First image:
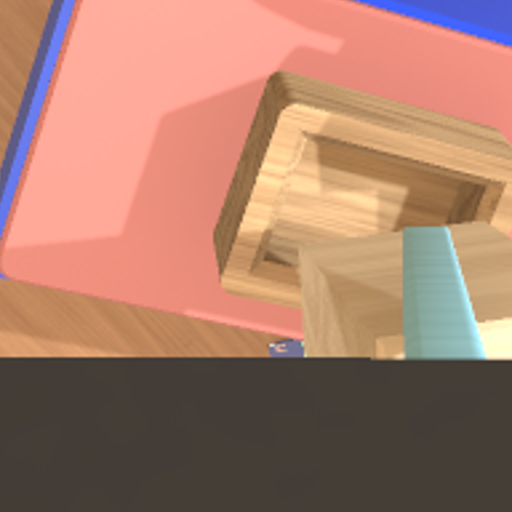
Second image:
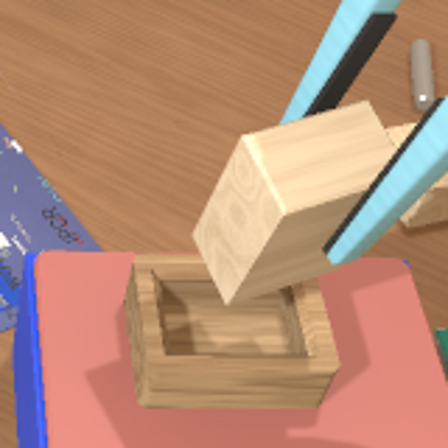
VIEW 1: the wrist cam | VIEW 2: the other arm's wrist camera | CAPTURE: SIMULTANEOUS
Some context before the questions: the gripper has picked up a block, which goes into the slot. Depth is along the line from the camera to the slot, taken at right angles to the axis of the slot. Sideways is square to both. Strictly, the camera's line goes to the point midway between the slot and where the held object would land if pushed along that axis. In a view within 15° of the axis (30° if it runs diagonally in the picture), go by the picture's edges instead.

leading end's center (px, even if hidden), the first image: (394, 291)
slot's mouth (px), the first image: (378, 228)
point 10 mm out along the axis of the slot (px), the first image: (393, 261)
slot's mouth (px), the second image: (234, 311)
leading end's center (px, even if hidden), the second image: (265, 253)
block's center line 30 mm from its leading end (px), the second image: (312, 178)
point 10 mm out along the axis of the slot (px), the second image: (245, 281)
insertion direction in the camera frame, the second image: [-0.13, 0.61, 0.78]
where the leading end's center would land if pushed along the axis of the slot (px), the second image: (243, 310)
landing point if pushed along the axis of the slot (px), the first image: (366, 226)
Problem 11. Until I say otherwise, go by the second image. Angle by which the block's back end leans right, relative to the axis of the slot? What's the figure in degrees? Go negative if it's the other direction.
6
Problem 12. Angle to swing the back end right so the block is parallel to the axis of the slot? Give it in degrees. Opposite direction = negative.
-6
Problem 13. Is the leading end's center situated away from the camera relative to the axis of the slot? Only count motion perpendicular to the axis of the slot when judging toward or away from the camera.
yes
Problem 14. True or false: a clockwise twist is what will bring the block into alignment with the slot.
True
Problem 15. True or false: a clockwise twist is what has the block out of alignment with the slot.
False
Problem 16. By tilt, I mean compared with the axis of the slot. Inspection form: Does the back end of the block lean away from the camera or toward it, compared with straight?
The back end leans 12° toward the camera.
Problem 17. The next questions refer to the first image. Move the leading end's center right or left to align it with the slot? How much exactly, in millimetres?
right, 1.6 mm
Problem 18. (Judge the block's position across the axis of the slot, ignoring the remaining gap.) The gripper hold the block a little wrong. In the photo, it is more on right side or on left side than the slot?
Left side
